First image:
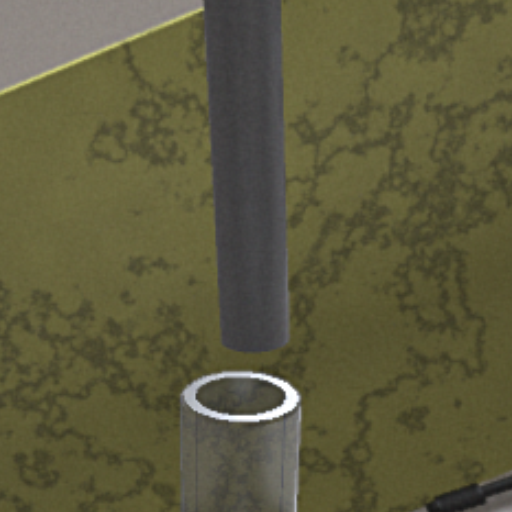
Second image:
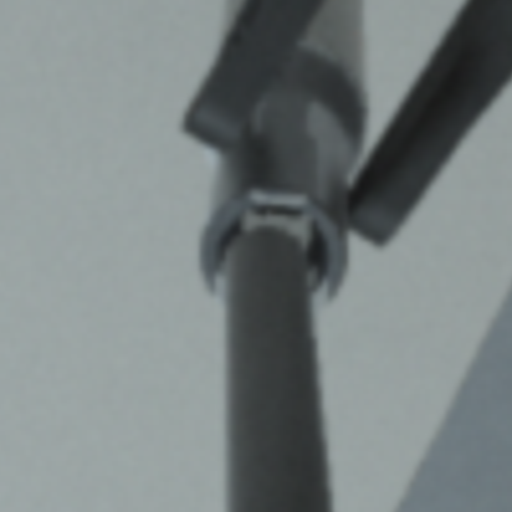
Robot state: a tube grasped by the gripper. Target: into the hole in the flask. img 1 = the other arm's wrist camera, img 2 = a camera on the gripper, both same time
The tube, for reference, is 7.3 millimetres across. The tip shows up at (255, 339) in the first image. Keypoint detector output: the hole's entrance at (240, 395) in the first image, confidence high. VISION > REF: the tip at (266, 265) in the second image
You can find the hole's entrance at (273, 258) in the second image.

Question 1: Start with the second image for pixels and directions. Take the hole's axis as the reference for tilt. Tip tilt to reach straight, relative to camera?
1.6° away from the camera.

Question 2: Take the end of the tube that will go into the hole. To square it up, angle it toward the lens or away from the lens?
Away from the lens

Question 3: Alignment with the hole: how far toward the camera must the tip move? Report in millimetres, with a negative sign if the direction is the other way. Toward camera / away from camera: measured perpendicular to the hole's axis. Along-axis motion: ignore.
-2

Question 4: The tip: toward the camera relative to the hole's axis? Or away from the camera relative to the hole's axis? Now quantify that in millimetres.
2 mm toward

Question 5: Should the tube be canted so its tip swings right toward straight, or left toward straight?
Right

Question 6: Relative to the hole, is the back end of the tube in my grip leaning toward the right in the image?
Yes
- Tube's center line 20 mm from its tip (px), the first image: (247, 152)
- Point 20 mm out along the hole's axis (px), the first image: (244, 219)
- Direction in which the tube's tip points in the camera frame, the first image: [0.06, 0.93, 0.35]
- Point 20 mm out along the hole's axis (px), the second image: (266, 340)
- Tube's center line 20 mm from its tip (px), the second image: (271, 359)
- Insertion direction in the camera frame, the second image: [0.03, -0.38, 0.92]
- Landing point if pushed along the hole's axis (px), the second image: (268, 237)
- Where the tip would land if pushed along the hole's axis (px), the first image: (253, 400)
